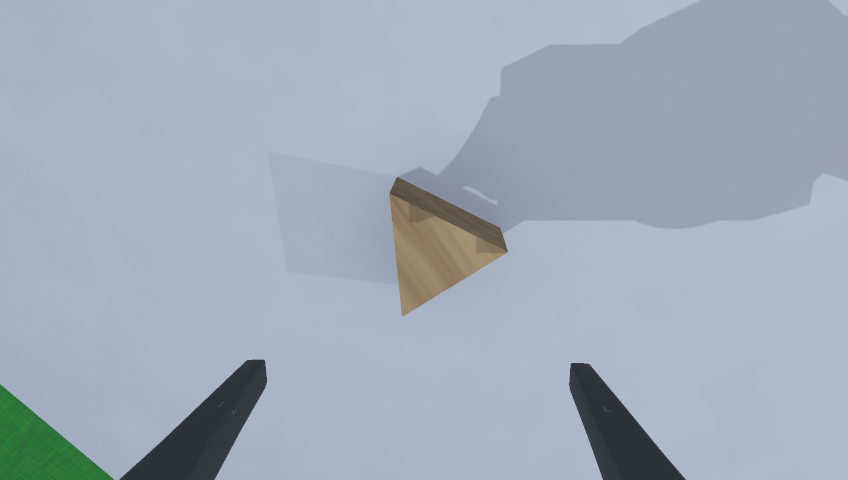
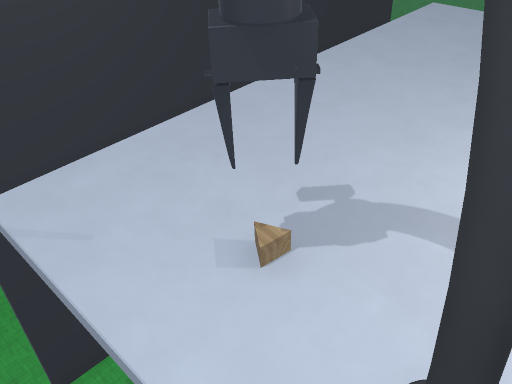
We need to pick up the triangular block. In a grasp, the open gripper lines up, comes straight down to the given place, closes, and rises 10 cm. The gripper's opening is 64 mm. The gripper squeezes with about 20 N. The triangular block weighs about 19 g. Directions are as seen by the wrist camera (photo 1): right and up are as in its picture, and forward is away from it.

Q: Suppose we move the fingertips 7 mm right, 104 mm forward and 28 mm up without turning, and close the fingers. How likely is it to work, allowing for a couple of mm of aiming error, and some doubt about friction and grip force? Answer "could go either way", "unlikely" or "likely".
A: could go either way
